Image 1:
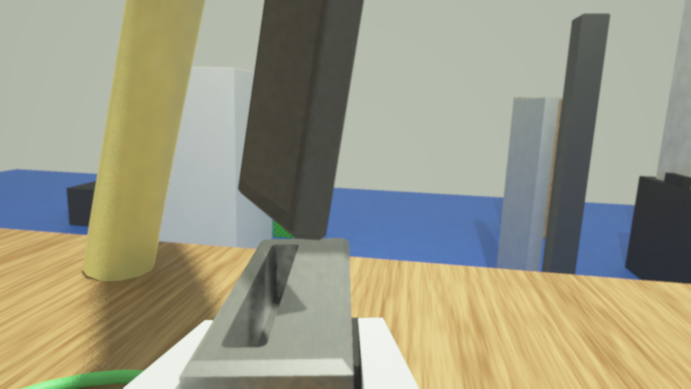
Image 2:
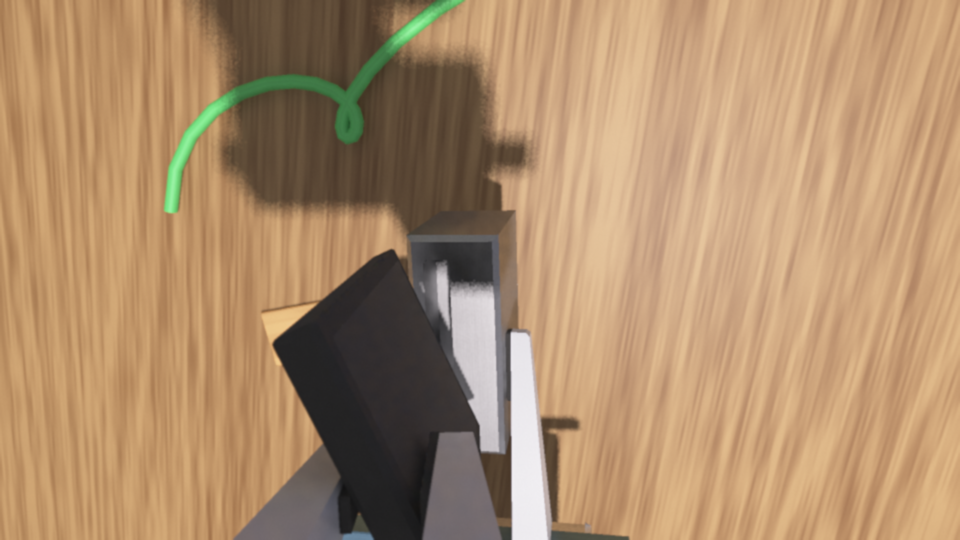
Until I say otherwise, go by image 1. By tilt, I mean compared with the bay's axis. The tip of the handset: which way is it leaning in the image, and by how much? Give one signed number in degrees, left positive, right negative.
11°

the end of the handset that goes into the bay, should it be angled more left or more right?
right

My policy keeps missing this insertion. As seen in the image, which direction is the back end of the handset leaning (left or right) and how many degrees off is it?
Right, 11 degrees

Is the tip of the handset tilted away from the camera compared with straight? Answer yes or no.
no

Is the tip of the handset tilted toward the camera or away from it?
toward

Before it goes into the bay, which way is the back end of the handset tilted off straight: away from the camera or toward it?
The back end is tilted 4° away from the camera.

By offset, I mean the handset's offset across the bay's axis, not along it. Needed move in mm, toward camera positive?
9.6 mm

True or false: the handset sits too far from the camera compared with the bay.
True

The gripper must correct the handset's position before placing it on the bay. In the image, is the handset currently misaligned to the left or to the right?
To the right

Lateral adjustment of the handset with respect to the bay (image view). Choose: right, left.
Left
